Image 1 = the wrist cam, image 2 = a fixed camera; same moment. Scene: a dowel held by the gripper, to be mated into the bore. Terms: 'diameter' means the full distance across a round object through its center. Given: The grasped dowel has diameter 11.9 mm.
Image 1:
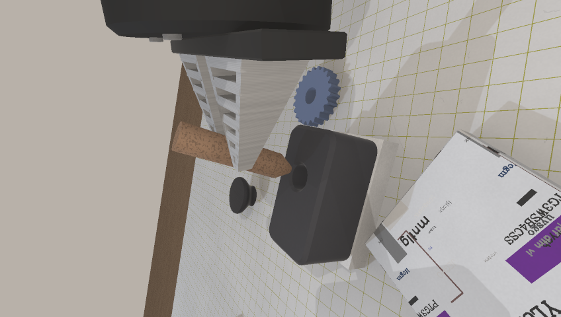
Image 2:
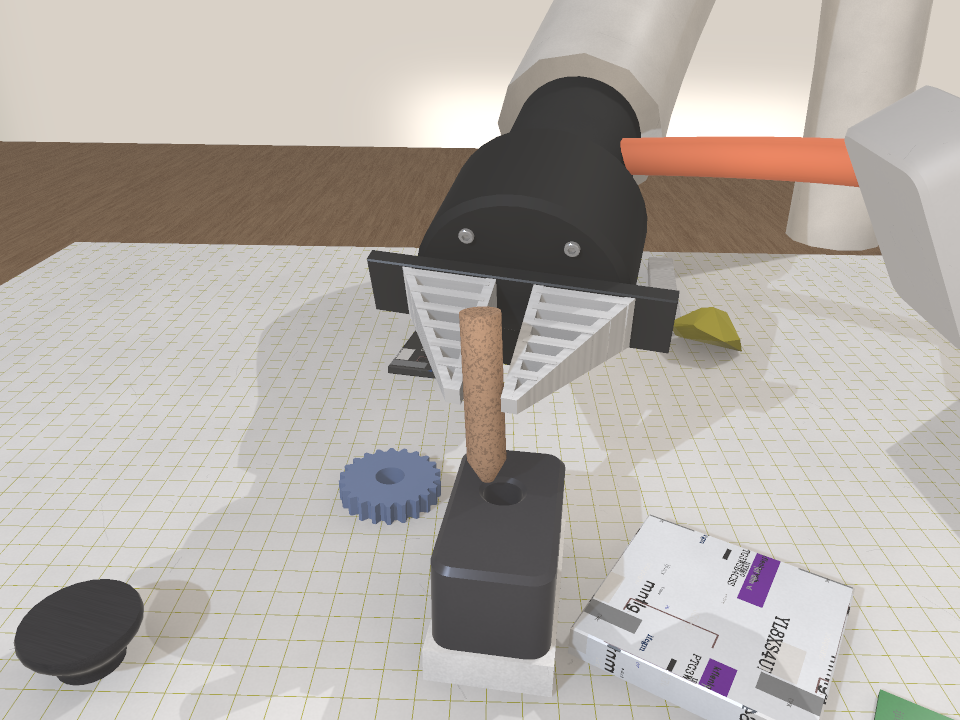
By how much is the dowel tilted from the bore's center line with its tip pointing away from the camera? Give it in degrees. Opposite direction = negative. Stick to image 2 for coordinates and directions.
-7.8
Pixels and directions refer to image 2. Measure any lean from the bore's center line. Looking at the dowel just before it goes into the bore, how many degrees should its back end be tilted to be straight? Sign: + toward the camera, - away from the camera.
+7.8°
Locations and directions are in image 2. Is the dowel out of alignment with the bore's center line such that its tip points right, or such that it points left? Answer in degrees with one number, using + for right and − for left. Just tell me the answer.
3.3
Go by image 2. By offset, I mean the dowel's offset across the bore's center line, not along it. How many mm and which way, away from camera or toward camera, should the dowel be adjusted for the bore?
2.6 mm toward the camera.
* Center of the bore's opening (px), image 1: (297, 176)
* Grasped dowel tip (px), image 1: (289, 169)
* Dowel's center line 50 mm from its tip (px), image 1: (184, 138)
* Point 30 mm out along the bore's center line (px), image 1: (238, 170)
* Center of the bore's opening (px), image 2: (503, 490)
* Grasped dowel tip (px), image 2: (487, 479)
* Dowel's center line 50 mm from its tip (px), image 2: (480, 321)
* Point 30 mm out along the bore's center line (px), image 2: (505, 404)
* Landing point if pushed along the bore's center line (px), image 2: (487, 485)
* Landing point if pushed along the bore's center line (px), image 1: (292, 169)
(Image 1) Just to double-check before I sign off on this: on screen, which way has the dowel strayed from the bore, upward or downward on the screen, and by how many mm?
Upward, 3.0 mm
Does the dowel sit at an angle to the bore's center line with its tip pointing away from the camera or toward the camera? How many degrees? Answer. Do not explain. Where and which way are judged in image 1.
Toward, 2.8°
